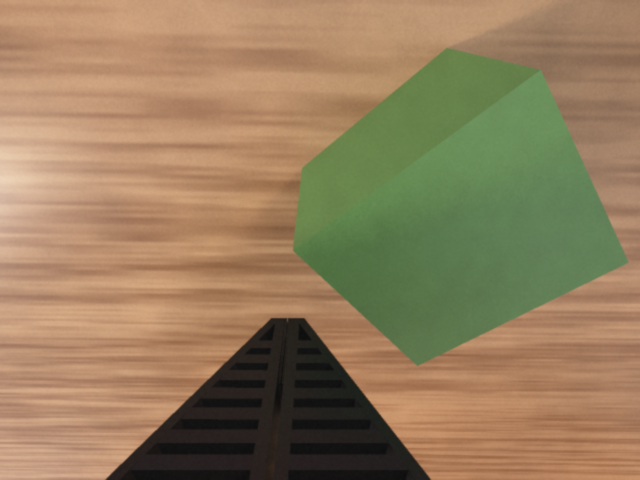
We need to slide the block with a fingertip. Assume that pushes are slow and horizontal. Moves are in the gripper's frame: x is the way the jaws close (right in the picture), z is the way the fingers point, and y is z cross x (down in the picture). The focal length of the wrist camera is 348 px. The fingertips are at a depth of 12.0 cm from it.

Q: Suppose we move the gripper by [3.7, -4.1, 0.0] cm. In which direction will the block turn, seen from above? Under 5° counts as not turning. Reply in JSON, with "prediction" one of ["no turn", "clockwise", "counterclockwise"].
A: {"prediction": "clockwise"}

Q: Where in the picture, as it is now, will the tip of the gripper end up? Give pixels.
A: [415, 230]

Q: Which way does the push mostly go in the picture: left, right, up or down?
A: right

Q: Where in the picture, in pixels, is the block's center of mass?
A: [432, 205]

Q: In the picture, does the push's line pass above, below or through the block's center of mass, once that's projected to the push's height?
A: Above it

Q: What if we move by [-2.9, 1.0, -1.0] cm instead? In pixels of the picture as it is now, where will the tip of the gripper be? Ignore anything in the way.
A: [201, 377]

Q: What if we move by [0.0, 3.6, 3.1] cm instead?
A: [296, 337]
